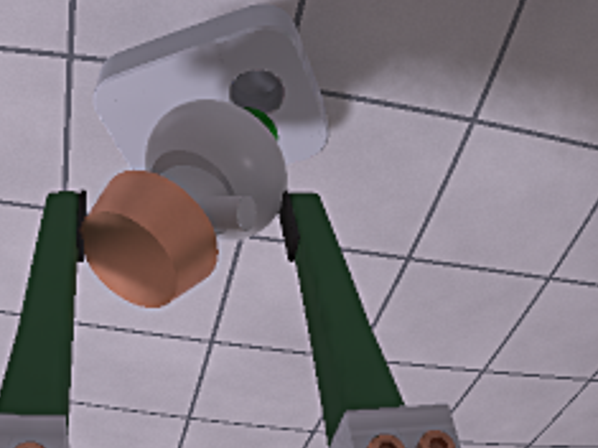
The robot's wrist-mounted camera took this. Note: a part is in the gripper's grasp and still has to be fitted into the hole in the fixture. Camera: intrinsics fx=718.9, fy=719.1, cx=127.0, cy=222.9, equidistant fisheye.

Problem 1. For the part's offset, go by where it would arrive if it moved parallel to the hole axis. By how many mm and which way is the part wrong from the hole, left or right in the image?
1.1 mm left
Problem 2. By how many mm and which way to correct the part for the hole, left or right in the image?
1.1 mm right
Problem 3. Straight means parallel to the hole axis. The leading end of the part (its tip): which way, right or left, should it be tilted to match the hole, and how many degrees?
Left, 27.8°
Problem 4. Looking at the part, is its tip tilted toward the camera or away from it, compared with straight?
away
